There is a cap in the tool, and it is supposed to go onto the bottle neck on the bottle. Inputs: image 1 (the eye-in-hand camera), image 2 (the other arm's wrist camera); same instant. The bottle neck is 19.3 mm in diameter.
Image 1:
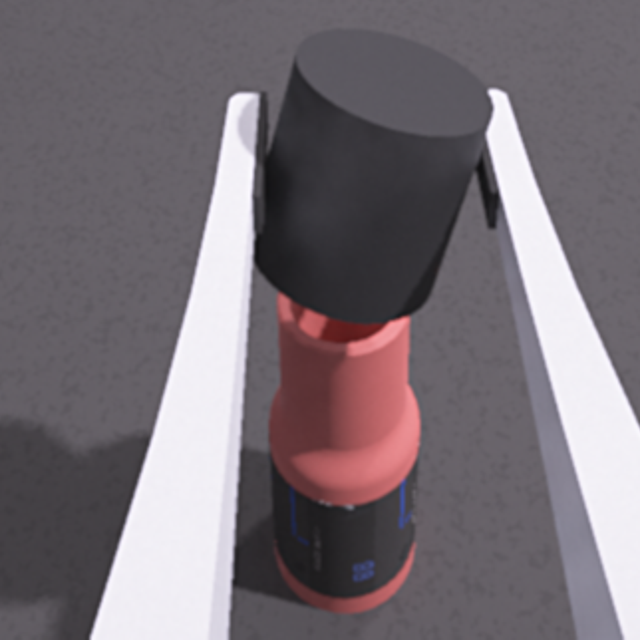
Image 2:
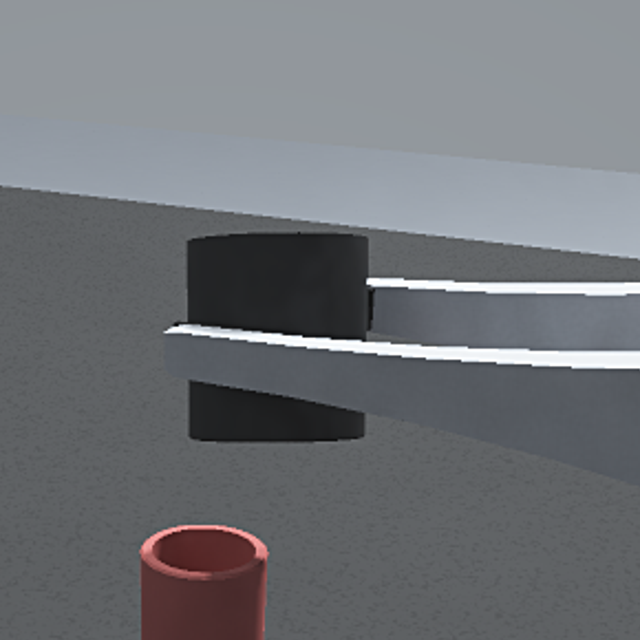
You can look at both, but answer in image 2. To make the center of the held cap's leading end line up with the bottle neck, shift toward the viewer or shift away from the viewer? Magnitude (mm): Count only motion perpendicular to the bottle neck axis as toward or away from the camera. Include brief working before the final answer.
Image 2: lower end at (276,437), bottle neck at (204,549)
Image 1: lower end at (340,255), bottle neck at (343,298)
Let g be the gap along the axis, d the offset away from image 2's camera, and s the offset to the right in image 2
s ≈ 10.1 mm
In image 2 it looks 15.8 mm out along the axis: 0.91 g + 0.42 d - 0.01 s = 15.8
In image 1 it looks -0.4 mm across the axis (right is positive): 0.94 d + 0.35 s = -0.4
Solving: g = 19.4 mm, d = -4.2 mm
Answer: 4.2 mm away

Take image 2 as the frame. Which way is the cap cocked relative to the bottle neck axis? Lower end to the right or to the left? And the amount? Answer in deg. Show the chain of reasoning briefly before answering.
Lower end at (276,437)
20 mm back along its center line: (277,287)
If it were straight, that would be at (283,292)
The difference has a component of 5.5 px to the left
At about 7.42 px/mm, that's 5.5 / 7.42 = 0.7 mm
Its top leans asin(0.7 / 20) = 2° that way, so its lower end points to the right
Answer: 2° right

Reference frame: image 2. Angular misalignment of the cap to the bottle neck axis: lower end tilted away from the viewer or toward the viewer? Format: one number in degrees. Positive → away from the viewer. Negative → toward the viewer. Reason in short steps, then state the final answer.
If it were straight, the cap would be seen about 70° from end-on
It's seen about 87° from end-on
Its top leans 87 - 70 = 17° away from the viewer, so its lower end points toward the viewer
Answer: -17

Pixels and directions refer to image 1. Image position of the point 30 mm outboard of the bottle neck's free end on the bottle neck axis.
(342,133)

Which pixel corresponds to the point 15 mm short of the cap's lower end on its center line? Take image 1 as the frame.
(371,155)

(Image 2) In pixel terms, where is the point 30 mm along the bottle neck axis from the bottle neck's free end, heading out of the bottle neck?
(207,351)

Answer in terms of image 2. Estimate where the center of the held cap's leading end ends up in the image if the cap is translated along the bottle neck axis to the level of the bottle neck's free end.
(270,563)

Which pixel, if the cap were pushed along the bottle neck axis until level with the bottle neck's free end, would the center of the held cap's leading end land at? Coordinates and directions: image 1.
(340,362)

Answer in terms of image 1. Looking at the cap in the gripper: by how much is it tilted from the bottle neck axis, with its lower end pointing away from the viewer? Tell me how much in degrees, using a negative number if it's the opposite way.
-8

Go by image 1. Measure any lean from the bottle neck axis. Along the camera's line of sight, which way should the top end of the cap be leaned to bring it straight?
Toward the camera
